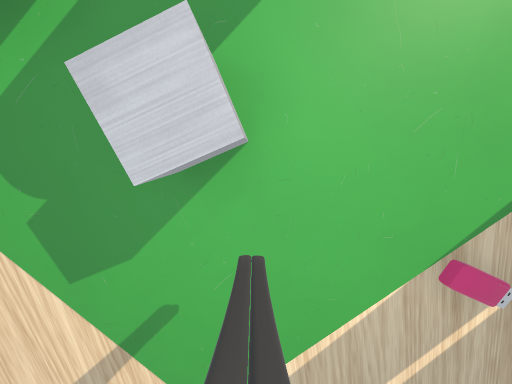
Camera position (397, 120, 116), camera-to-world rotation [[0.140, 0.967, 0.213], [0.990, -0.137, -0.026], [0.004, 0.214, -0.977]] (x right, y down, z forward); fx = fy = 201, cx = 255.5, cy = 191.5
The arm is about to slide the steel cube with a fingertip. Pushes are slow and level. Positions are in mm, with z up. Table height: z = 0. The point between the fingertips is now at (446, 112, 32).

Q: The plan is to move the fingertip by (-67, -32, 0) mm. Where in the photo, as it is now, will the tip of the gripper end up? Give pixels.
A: (145, 117)

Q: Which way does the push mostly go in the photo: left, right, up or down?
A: up

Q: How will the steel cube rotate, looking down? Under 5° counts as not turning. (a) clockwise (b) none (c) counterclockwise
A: a
